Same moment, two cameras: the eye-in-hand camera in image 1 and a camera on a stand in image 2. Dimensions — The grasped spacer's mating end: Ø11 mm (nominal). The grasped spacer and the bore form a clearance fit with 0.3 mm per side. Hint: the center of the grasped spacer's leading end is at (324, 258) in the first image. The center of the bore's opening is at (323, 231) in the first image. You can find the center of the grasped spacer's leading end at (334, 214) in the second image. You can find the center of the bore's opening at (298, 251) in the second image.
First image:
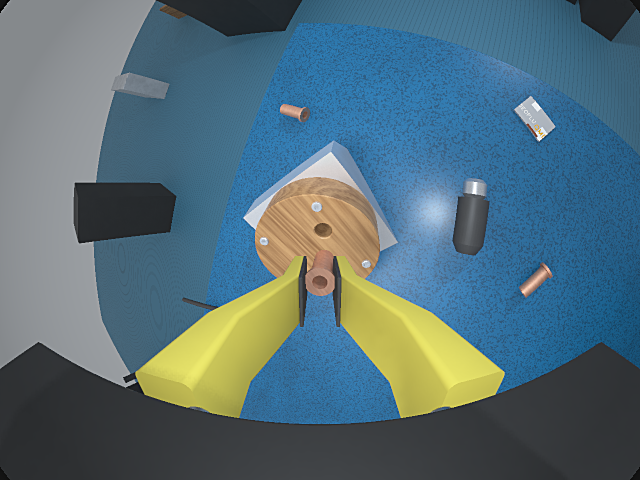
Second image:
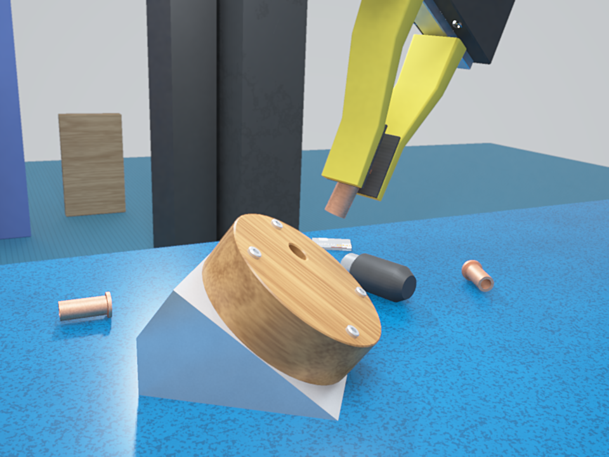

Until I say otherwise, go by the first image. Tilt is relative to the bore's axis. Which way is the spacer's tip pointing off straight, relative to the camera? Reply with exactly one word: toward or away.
away
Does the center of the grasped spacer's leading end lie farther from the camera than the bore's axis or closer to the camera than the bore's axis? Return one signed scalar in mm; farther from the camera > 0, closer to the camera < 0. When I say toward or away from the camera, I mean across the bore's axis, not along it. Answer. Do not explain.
-0.5
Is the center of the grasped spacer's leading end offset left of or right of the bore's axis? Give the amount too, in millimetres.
Right, 3.4 mm
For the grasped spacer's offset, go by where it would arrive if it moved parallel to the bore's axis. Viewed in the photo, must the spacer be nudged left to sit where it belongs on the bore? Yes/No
Yes
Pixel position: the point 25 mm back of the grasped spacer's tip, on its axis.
(320, 279)
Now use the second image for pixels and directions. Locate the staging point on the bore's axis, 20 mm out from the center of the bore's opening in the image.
(322, 222)
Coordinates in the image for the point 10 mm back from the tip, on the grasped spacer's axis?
(343, 195)
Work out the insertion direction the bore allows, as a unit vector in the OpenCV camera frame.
[-0.61, 0.73, 0.31]
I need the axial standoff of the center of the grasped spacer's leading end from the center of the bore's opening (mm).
26.6 mm
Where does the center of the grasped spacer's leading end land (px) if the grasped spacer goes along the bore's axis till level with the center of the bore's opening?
(302, 252)
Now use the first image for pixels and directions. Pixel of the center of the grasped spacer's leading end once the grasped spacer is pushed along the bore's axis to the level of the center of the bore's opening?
(328, 231)
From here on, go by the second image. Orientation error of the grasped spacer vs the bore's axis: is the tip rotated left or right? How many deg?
Right, 15°
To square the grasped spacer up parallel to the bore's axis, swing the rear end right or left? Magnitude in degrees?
Right, 15°
